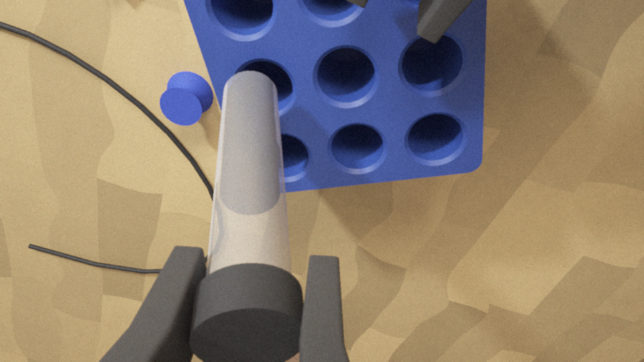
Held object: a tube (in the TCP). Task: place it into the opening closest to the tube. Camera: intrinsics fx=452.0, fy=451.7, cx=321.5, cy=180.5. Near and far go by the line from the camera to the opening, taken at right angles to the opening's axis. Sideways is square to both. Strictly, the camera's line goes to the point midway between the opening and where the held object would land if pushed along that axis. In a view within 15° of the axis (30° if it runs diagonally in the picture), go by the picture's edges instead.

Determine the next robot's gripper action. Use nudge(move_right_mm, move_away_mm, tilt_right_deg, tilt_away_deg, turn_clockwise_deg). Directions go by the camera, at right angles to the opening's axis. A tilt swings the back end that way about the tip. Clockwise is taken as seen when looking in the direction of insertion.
nudge(4.9, 1.0, -11, 0, 0)
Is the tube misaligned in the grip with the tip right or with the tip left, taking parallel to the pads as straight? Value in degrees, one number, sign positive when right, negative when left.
-10
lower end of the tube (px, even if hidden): (250, 94)
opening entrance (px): (264, 89)
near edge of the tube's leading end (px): (258, 73)
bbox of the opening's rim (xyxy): [236, 62, 292, 115]
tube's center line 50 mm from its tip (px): (250, 161)
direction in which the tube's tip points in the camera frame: [-0.12, -0.65, 0.75]
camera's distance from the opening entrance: 22.2 cm
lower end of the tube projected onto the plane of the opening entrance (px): (255, 83)
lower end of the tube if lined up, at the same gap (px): (260, 100)
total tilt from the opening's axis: 11 degrees
